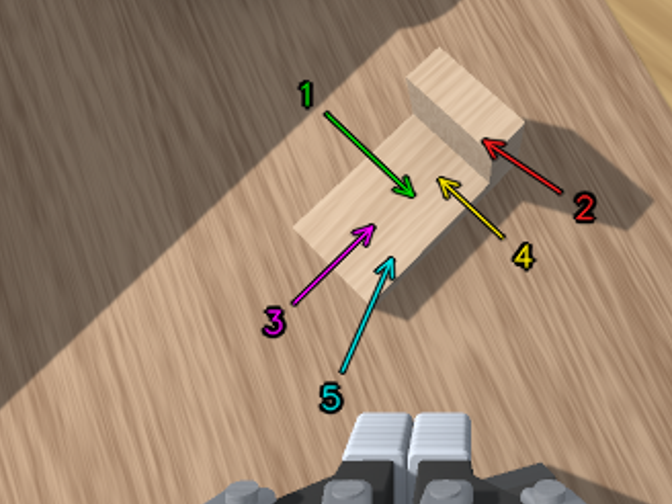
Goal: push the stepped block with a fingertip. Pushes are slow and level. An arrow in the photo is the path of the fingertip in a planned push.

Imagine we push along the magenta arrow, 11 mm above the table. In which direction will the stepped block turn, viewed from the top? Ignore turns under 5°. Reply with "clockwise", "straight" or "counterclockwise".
straight
